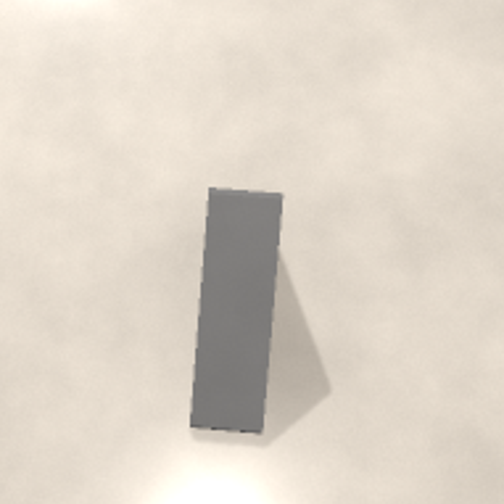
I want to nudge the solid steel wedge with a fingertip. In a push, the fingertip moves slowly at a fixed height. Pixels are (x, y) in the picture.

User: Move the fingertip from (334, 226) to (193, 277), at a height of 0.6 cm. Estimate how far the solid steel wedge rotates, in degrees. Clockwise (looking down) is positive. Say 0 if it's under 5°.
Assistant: -68
